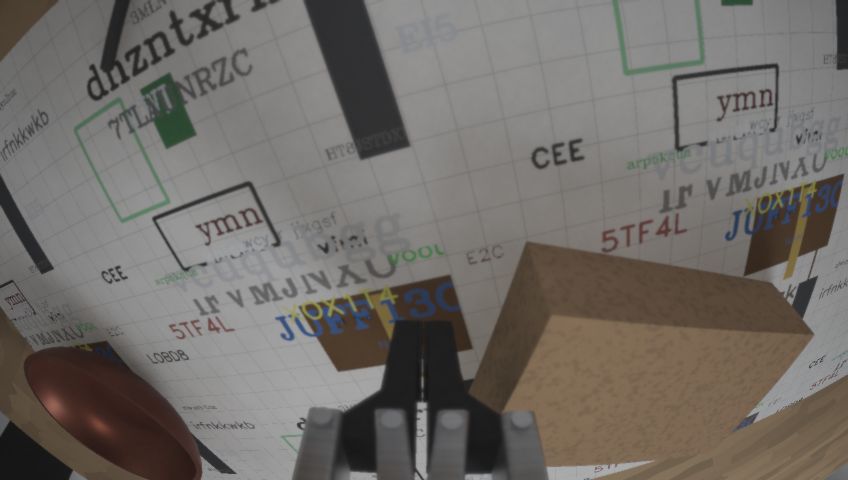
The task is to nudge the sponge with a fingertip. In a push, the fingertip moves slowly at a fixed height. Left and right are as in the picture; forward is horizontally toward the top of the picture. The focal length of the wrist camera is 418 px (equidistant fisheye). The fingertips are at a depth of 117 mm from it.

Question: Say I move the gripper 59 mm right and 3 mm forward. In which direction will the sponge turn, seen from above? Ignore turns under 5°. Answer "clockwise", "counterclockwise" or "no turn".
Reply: clockwise
